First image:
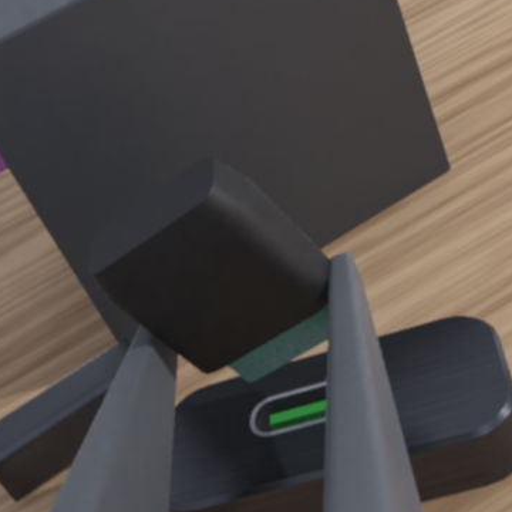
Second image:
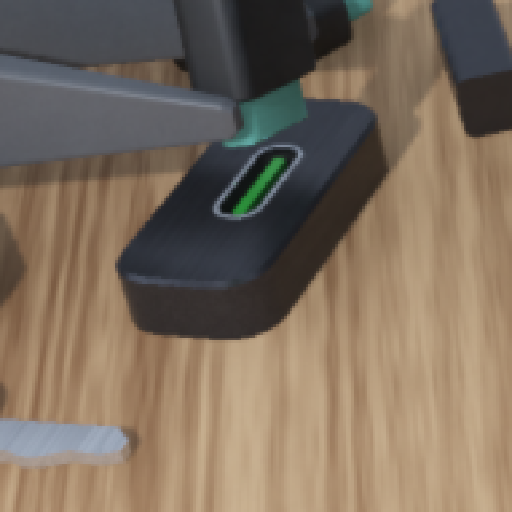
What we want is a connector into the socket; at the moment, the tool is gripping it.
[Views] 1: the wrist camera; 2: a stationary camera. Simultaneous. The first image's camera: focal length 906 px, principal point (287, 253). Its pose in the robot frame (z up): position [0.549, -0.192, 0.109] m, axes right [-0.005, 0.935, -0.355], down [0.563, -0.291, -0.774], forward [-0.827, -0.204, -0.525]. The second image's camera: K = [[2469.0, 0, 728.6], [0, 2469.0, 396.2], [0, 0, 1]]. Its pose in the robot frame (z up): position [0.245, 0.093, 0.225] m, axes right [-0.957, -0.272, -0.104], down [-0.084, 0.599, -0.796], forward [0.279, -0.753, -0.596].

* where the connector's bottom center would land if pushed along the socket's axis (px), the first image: (317, 386)
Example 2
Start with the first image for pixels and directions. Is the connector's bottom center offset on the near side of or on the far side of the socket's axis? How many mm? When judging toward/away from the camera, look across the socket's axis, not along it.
4 mm to the far side
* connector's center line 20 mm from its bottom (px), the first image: (213, 271)
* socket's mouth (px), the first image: (317, 403)
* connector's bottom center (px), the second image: (266, 131)
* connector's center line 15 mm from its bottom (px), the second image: (248, 43)
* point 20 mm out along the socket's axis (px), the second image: (232, 78)
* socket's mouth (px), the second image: (258, 180)
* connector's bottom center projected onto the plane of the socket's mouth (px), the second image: (279, 182)
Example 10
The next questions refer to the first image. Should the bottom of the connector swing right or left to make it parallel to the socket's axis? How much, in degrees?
18.3° left
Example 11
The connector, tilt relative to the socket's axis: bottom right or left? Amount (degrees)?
18.3° right
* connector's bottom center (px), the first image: (295, 342)
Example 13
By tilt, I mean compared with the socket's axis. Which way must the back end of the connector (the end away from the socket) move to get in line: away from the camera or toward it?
Away from the camera
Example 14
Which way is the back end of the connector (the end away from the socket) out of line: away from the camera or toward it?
Toward it
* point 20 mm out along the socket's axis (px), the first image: (272, 311)
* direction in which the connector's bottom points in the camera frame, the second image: [0.14, 0.94, 0.31]
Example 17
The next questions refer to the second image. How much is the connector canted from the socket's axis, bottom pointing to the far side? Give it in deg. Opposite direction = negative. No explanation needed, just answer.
-18.3
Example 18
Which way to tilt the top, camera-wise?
Toward the camera.
